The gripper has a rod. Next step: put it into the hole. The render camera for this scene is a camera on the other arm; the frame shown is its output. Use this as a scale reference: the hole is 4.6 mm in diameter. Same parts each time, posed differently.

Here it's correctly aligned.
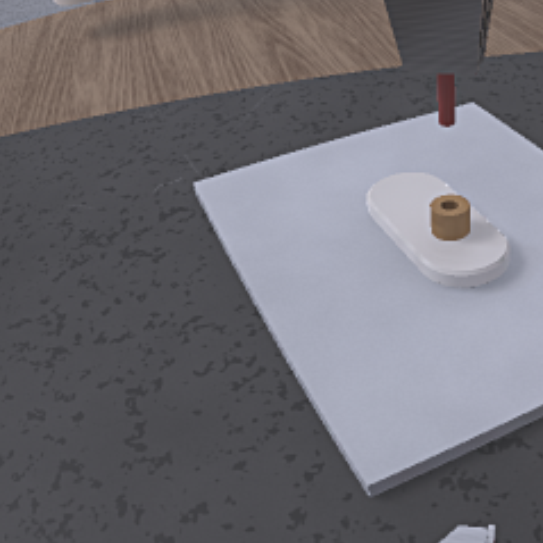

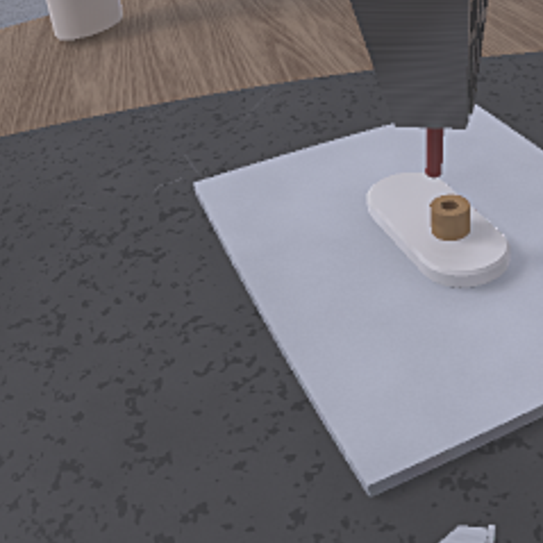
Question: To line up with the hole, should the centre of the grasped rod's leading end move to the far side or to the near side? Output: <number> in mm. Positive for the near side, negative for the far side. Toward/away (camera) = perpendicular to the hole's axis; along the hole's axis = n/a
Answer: -3.6

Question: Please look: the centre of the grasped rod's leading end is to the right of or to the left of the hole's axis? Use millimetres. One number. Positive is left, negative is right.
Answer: 3.8

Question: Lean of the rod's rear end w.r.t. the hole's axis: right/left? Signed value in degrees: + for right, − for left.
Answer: 4

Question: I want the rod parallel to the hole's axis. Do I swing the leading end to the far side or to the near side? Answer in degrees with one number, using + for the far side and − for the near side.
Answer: -1
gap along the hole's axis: 11.4 mm

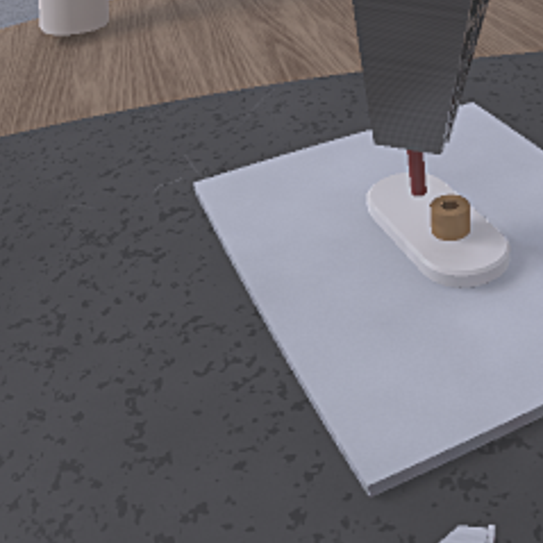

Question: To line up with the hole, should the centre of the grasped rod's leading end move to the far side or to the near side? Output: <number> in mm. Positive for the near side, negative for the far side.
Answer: 2.9

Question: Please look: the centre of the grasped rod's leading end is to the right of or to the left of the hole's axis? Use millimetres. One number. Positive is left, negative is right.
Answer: 7.8

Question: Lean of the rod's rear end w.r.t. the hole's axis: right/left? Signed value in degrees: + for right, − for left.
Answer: -2

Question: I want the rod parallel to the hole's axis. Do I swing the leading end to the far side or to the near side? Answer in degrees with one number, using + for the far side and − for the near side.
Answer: 1
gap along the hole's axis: 2.2 mm

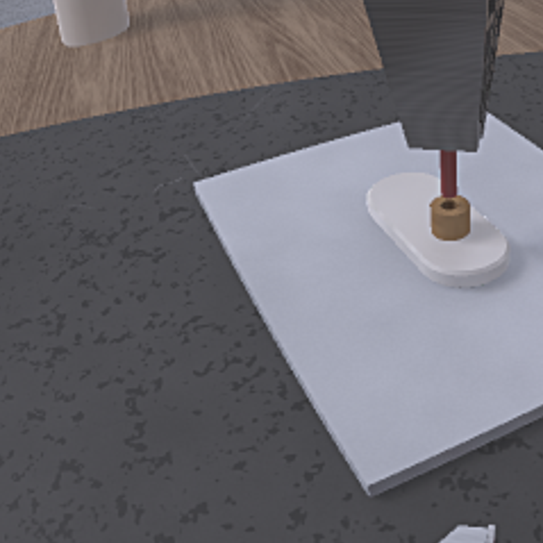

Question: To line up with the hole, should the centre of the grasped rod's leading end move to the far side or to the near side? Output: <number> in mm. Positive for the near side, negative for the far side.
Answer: 0.0

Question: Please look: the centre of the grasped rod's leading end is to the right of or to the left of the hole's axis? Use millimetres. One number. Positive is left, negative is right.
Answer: 0.0

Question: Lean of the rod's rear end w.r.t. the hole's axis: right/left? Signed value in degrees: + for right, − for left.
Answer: 0

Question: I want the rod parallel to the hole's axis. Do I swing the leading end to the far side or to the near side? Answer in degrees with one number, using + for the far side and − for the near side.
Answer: 2
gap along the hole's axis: 2.9 mm

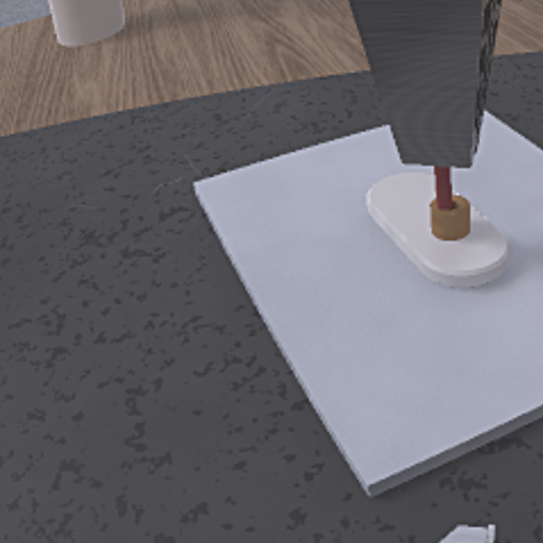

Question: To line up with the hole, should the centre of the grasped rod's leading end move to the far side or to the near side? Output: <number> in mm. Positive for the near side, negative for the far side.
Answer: -1.5

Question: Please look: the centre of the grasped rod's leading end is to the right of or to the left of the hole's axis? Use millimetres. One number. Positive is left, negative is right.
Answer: 1.4

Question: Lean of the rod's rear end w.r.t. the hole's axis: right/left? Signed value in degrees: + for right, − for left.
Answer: -1

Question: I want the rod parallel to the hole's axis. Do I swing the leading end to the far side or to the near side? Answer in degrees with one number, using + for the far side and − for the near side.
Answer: -2
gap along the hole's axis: 0.4 mm

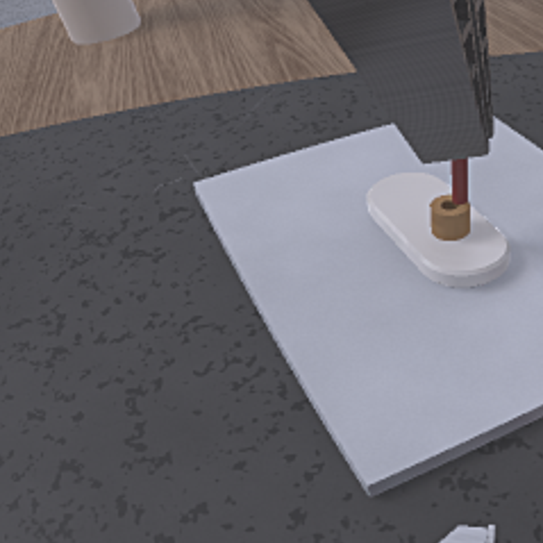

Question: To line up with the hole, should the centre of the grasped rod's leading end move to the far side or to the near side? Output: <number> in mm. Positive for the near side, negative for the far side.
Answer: 1.4

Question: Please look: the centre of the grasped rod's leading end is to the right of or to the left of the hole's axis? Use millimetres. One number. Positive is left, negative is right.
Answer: -2.8

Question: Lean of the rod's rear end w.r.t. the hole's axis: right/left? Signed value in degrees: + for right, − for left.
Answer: 0

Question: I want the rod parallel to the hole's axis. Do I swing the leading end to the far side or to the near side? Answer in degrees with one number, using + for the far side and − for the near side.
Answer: 0
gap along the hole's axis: 0.2 mm

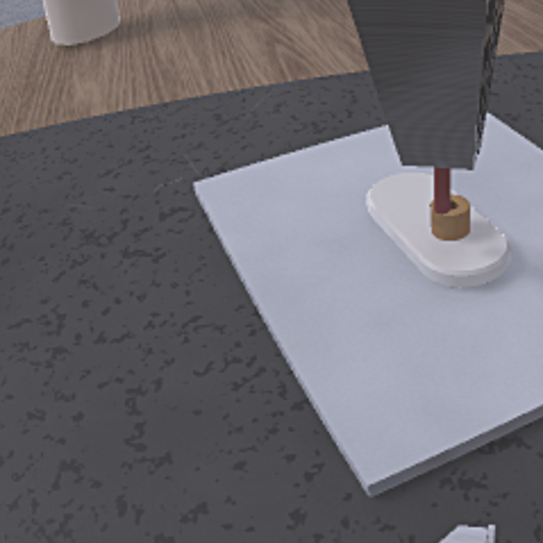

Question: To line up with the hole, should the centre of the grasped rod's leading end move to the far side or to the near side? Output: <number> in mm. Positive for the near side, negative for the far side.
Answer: -8.9

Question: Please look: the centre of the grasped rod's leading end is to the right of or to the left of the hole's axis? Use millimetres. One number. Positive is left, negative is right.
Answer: 2.0

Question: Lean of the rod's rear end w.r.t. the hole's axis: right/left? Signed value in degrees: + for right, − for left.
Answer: 3

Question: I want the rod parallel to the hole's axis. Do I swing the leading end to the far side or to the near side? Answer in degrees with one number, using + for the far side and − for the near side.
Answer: -2
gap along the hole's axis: 4.1 mm

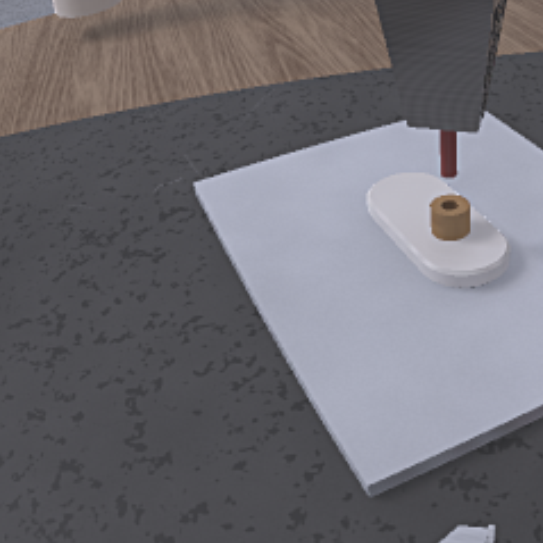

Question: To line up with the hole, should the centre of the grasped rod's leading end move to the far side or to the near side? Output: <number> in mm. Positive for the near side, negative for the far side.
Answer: -0.2

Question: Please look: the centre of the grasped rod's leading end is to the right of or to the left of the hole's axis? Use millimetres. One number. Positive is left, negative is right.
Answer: -0.1

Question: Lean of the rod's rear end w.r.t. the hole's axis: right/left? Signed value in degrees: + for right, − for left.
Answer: 0

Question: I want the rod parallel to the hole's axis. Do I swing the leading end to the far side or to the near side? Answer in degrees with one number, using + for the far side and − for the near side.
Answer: 0
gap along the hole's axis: 9.0 mm
